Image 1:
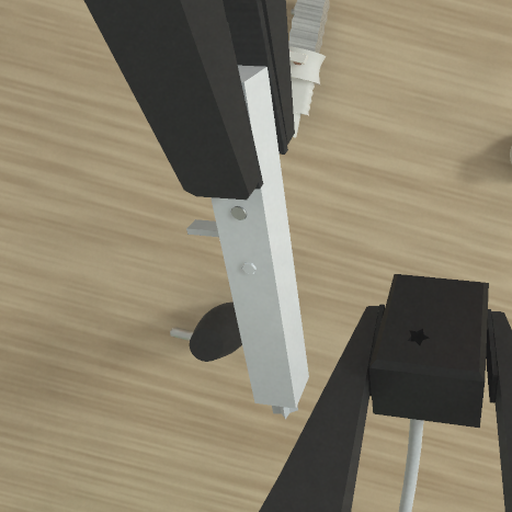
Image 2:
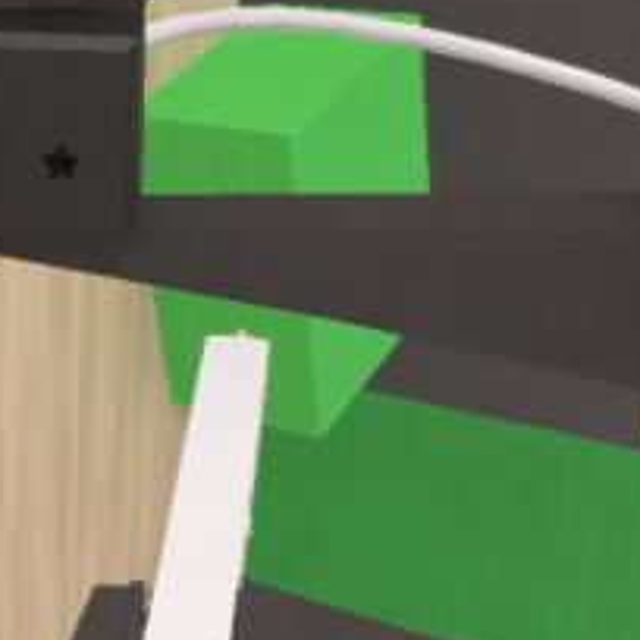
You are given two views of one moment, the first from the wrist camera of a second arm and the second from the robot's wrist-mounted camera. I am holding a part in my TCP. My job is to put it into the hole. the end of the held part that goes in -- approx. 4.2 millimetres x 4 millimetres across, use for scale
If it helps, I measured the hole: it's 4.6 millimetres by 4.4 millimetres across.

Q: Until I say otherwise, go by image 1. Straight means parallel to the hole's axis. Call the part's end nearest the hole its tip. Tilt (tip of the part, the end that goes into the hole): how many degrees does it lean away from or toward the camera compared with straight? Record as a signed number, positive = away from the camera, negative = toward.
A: -4°
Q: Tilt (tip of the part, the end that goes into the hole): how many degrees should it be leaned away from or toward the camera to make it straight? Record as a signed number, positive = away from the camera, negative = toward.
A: 4°
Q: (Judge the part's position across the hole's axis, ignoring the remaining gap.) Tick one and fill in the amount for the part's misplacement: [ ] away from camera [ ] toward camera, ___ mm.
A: Toward camera, 12.3 mm
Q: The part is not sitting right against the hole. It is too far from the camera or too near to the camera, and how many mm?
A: Too near to the camera, by 12.3 mm.
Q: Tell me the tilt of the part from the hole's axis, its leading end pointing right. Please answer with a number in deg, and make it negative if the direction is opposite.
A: -1
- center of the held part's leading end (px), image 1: (286, 409)
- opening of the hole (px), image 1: (417, 336)
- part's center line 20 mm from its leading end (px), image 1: (271, 321)
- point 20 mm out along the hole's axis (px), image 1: (417, 260)
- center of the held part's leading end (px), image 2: (240, 343)
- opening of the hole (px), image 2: (61, 163)
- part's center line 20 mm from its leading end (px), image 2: (223, 444)
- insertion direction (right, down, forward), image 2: [0.06, -0.48, 0.88]
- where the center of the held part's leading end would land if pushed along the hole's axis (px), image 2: (240, 339)
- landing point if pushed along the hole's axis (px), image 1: (286, 412)
